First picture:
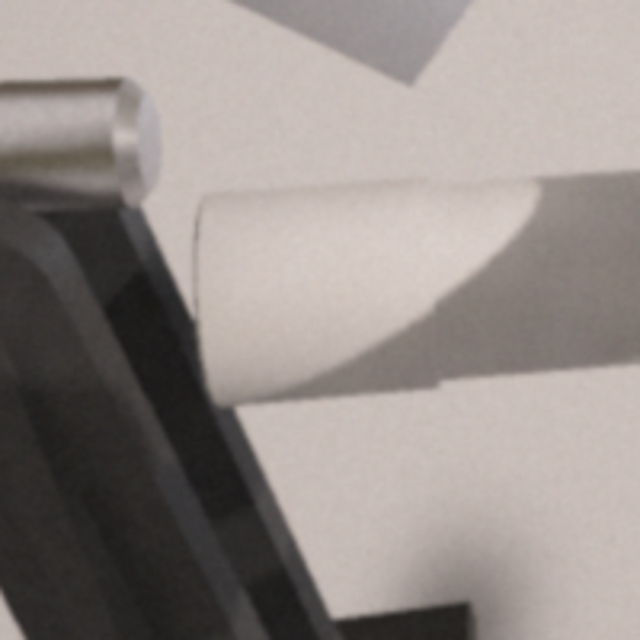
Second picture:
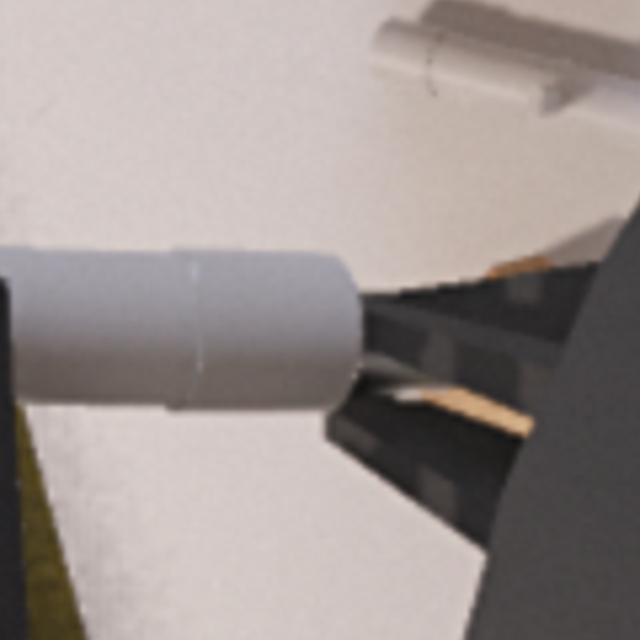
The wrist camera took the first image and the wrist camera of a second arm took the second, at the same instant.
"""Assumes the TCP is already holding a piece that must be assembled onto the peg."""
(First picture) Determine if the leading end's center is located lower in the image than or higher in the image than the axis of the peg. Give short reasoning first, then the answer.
Leading end at [213, 299], peg at [150, 142]
Gap along the axis ≈ 0.6 mm
Pushed straight on, it lands at [205, 299]
Its miss has a component of 158.3 px down in the image
Scale that way ≈ 14.98 px/mm
Offset = 158.3 / 14.98 = 10.6 mm
Final answer: lower
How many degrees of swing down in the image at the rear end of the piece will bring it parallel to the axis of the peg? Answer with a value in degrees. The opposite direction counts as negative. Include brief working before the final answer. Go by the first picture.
Leading end at [213, 299]
30 mm back along its center line: [623, 267]
If it were straight, that would be at [626, 283]
The difference has a component of 15.3 px up in the image
At about 13.61 px/mm, that's 15.3 / 13.61 = 1.1 mm
Its rear end leans asin(1.1 / 30) = 2° that way, so its leading end points down in the image
Final answer: 2
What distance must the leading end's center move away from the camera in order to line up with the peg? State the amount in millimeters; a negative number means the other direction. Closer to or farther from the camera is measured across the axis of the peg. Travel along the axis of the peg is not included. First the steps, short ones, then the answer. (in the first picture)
The first picture: leading end at [213, 299], peg at [150, 142]
The second picture: leading end at [328, 332], peg at [263, 364]
Let g be the gap along the axis, d the offset away from the first picture's camera, and s the offset downward in the first picture
s ≈ 10.6 mm
In the first picture it looks 3.9 mm out along the axis: 0.97 g + 0.24 d - 0.02 s = 3.9
In the second picture it looks -2.8 mm across the axis (down is positive): -0.7 d + 0.71 s = -2.8
Solving: g = 0.6 mm, d = 14.8 mm
Final answer: -14.8
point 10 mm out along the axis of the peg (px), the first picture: [313, 136]
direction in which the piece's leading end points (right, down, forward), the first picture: [-0.99, 0.07, -0.09]
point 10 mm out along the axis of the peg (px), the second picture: [174, 368]
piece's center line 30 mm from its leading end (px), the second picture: [25, 326]
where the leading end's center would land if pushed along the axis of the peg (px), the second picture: [333, 332]
